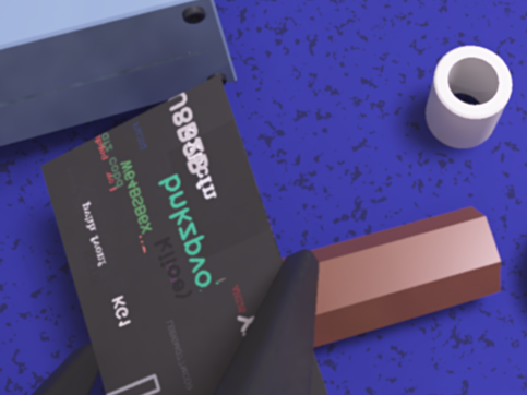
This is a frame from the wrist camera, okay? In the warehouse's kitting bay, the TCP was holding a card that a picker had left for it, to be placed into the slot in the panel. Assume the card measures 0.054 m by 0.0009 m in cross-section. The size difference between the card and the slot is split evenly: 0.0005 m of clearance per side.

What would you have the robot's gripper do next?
Twist the card 23° clockwise, as seen from its back end. Shift the card 3.2 mm left and 6.2 mm away from the camera. Then guide it straight in.
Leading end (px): (127, 121)
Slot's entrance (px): (100, 78)
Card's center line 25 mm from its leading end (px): (156, 213)
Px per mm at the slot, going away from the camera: 2.0
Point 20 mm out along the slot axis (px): (121, 147)
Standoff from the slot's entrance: 16.4 mm
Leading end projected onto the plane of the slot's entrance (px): (109, 63)
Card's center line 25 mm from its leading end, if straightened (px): (156, 213)
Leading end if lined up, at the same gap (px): (117, 135)
